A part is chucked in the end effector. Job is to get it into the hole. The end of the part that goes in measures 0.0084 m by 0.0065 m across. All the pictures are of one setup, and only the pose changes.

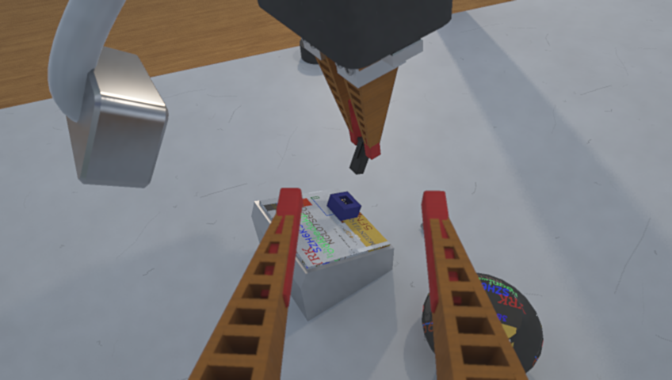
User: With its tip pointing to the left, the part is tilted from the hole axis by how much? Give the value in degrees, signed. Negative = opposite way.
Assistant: 0.0

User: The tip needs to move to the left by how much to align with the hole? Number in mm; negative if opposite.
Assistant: 0.0
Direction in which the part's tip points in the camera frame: [-0.27, 0.80, 0.53]

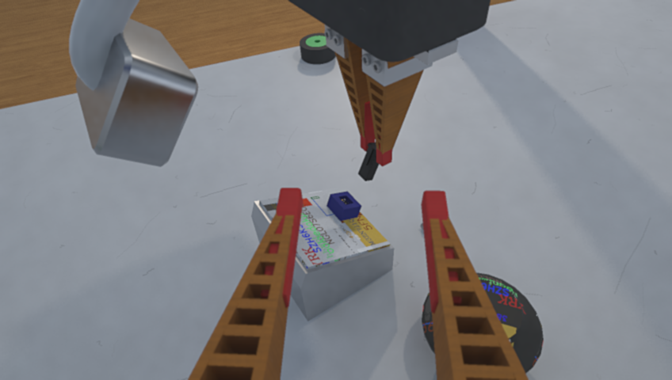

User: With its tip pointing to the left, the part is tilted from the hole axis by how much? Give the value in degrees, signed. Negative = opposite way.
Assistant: +1.9

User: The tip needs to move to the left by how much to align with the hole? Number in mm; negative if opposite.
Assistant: +6.6
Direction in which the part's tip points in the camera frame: [-0.29, 0.78, 0.55]

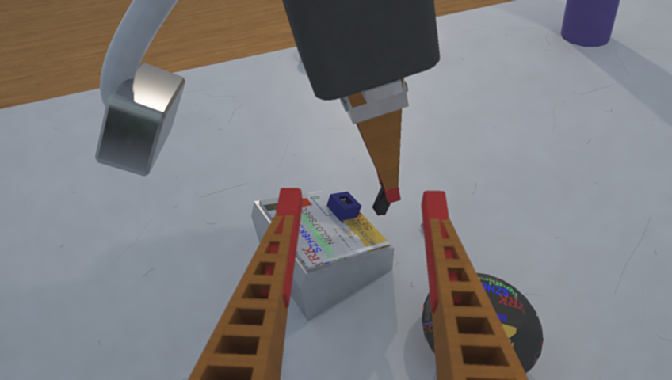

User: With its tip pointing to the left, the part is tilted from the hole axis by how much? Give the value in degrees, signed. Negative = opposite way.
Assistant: +2.1

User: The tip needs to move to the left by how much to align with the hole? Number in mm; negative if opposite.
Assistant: +22.5
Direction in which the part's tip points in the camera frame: [-0.29, 0.78, 0.56]
